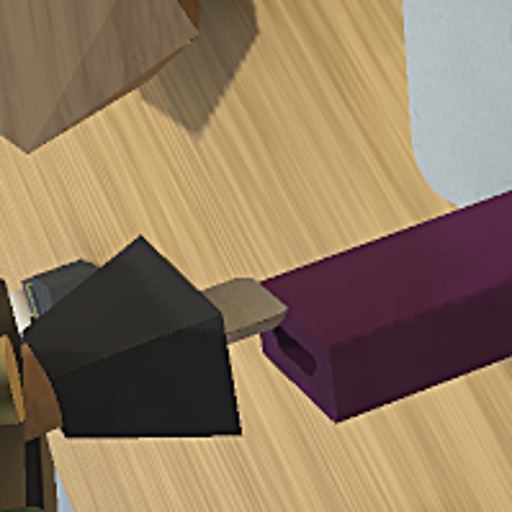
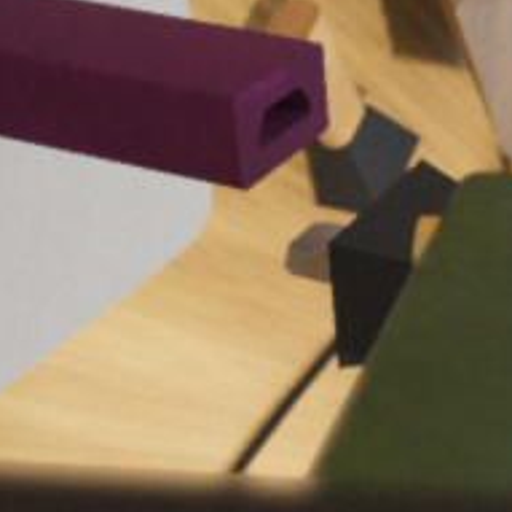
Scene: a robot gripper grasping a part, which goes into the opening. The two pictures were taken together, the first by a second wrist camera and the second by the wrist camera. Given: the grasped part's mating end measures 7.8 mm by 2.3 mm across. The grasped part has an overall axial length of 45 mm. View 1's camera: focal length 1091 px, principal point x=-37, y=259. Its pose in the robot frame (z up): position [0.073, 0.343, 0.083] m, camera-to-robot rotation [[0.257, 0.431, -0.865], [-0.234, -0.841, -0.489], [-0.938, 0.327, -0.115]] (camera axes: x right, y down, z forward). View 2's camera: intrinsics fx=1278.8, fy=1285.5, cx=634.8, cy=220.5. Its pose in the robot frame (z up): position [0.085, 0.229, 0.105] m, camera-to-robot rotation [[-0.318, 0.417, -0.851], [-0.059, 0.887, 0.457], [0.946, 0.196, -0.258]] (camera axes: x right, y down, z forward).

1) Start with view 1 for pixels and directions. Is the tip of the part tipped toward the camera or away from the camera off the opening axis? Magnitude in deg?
0°
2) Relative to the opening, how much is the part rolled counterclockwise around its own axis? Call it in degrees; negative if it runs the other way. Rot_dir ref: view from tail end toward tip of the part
0
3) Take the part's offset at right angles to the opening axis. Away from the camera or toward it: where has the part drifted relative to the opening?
Toward it
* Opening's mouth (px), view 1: x=293, y=351
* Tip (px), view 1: x=270, y=300
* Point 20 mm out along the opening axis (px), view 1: x=106, y=420
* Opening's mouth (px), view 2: x=284, y=114
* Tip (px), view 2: x=302, y=241
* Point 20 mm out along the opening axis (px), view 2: x=486, y=154
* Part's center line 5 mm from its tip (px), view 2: x=351, y=253
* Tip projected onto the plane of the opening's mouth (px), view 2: x=265, y=233
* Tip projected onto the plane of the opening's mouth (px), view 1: x=308, y=286
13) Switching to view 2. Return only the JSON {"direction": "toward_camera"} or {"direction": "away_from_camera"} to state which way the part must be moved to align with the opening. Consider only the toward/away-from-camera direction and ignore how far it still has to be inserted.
{"direction": "toward_camera"}
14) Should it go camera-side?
Yes.
